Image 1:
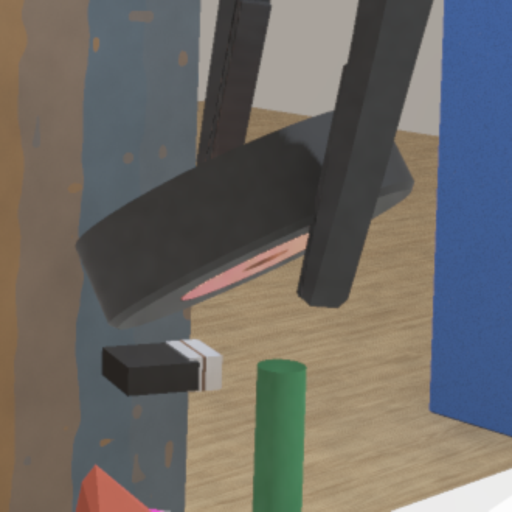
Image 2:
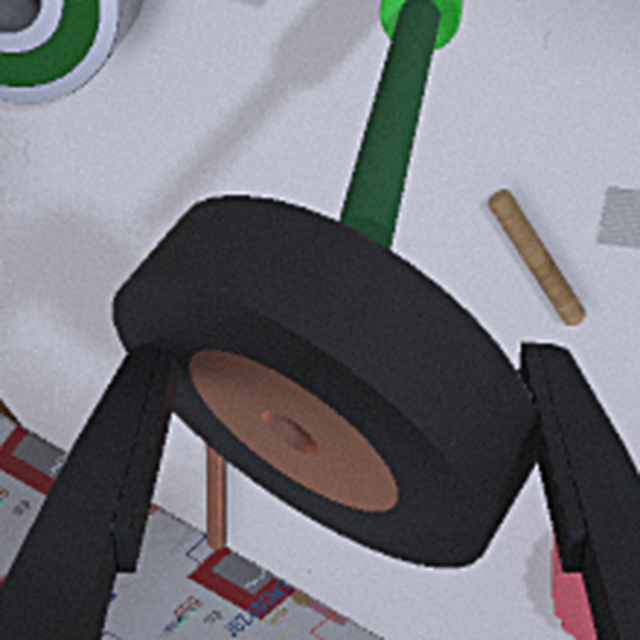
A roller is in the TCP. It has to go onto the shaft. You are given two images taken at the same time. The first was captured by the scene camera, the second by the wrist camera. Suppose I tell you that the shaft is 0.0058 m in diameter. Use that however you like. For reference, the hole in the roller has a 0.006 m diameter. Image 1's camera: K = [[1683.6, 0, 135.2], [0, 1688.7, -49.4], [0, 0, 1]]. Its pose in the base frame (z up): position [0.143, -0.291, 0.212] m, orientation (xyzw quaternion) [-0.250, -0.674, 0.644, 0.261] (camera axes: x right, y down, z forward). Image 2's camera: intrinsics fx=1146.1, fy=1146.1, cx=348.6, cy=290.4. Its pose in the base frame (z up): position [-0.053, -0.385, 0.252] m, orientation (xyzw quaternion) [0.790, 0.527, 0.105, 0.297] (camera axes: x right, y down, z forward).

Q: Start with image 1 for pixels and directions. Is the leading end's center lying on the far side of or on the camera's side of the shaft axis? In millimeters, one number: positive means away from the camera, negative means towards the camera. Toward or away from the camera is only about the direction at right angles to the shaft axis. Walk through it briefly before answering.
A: Image 1: leading end at [265, 260], shaft at [281, 365]
Image 2: leading end at [354, 344], shaft at [362, 241]
Let g be the gap along the axis, d the offset away from image 1's camera, and s the offset to the right in image 1
s ≈ -2.3 mm
In image 1 it looks 11.7 mm out along the axis: 0.96 g + 0.27 d = 11.7
In image 2 it looks 1.6 mm across the axis (right is positive): -0.98 d + 0.19 s = 1.6
Solving: g = 12.8 mm, d = -2.1 mm
So: -2.1
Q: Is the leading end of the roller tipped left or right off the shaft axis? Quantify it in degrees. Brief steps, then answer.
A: Leading end at [265, 260]
10 mm back along its center line: [228, 182]
If it were straight, that would be at [268, 174]
The difference has a component of 39.5 px left
At about 8.61 px/mm, that's 39.5 / 8.61 = 4.6 mm
Its back end leans asin(4.6 / 10) = 27° that way, so its leading end points right
So: Right, 27°
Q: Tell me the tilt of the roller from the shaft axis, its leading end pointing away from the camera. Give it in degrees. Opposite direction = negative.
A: -17
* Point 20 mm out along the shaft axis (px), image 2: [330, 369]
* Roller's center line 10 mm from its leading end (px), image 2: [294, 429]
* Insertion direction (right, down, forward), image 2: [0.15, -0.58, 0.80]
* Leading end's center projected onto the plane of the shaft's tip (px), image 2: [372, 266]
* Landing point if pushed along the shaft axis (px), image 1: [261, 369]
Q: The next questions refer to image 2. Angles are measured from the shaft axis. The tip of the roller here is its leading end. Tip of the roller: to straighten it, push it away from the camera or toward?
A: Away
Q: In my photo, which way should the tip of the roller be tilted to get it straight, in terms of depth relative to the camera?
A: Away from the camera
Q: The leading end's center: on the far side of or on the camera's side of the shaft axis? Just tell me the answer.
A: Far side
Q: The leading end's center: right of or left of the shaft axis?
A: Right
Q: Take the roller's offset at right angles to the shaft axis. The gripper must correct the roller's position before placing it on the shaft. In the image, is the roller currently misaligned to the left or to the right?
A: To the right
